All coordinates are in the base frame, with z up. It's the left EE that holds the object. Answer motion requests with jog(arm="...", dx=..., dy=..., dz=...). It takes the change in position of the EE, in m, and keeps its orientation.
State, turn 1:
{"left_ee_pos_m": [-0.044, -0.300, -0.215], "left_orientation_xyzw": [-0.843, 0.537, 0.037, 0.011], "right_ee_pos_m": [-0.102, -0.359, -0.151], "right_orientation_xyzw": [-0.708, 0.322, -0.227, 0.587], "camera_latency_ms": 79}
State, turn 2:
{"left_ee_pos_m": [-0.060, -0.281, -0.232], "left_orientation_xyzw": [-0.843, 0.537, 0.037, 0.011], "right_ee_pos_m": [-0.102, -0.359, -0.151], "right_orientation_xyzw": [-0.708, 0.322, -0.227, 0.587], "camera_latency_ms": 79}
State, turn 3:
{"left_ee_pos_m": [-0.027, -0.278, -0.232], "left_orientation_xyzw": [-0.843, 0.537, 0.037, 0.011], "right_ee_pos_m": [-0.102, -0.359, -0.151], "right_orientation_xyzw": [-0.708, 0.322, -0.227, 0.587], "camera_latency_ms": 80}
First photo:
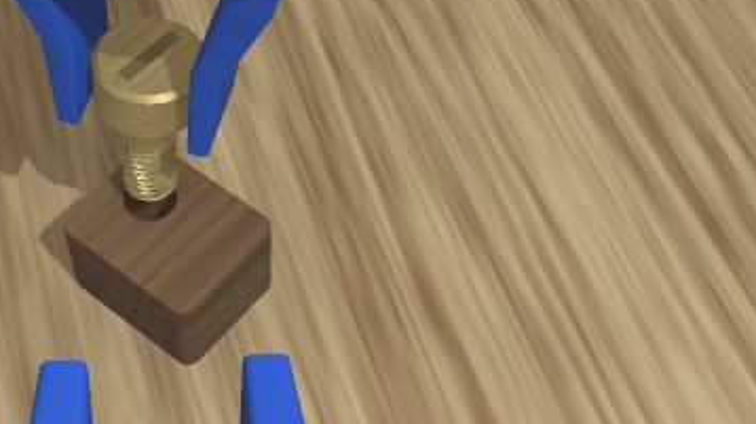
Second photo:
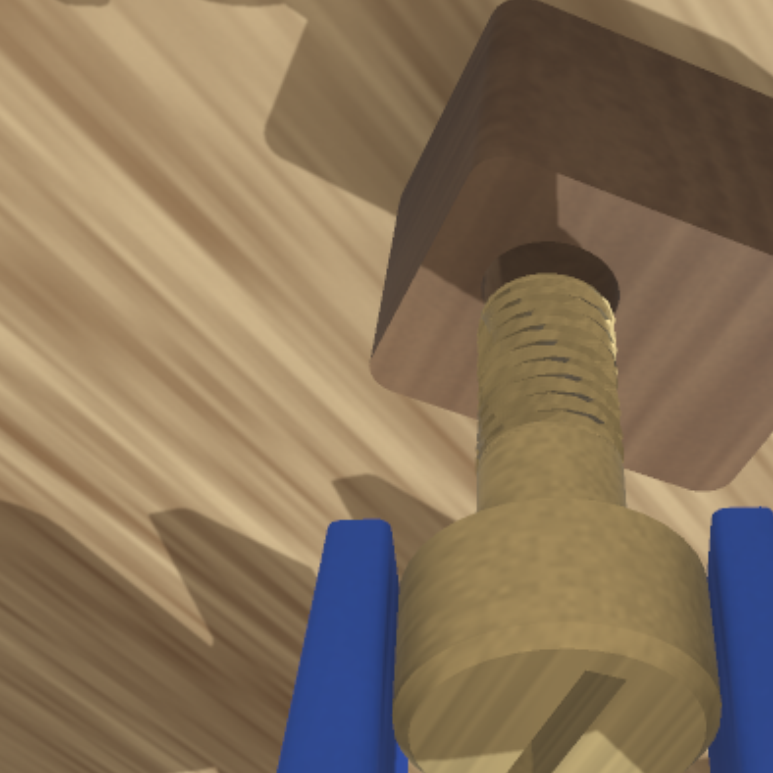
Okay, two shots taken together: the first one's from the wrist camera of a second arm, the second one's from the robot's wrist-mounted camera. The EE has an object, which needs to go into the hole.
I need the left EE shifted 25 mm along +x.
jog(arm="left", dx=0.025, dy=0.000, dz=0.000)
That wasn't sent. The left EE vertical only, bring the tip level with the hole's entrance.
jog(arm="left", dx=0.000, dy=0.000, dz=-0.005)
